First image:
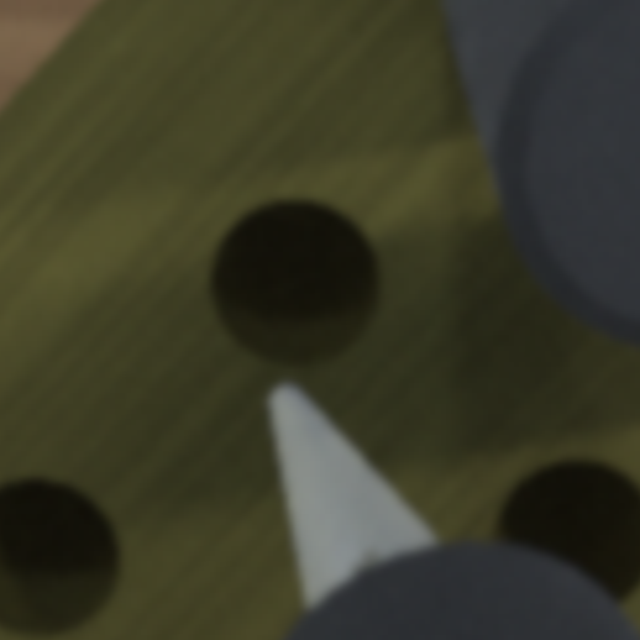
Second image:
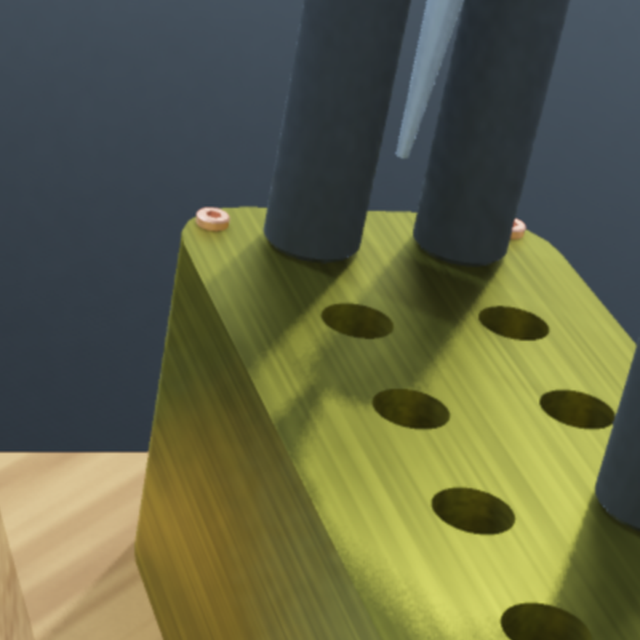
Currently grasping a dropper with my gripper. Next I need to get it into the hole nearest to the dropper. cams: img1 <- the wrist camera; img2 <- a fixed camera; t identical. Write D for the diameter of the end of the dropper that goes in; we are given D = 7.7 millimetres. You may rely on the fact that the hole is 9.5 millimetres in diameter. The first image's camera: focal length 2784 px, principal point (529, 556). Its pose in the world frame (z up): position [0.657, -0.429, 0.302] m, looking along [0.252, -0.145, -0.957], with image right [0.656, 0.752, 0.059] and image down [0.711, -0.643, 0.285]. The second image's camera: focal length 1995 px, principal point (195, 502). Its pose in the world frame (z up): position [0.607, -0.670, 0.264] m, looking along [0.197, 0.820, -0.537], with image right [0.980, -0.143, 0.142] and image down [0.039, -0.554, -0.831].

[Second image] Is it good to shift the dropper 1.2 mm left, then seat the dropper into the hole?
Not yet. Swing the dropper's rear end 3° left and 7° closer to the camera, pivoting on its tip. Then make that move, and guide it straight in.
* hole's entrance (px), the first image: (295, 283)
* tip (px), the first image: (287, 402)
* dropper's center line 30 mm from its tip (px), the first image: (379, 586)
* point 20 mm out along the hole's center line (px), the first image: (287, 361)
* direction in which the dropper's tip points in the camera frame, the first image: [-0.20, -0.28, 0.94]
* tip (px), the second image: (402, 156)
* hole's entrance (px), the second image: (357, 320)
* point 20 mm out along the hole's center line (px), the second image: (387, 176)
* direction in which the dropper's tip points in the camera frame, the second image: [-0.22, 0.88, 0.43]
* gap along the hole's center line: 23.1 mm
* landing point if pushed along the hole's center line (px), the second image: (366, 324)
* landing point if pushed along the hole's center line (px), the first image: (297, 305)
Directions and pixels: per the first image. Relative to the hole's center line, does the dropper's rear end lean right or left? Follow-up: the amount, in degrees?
right, 8°
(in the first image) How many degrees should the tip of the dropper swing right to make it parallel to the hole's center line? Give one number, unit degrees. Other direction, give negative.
8
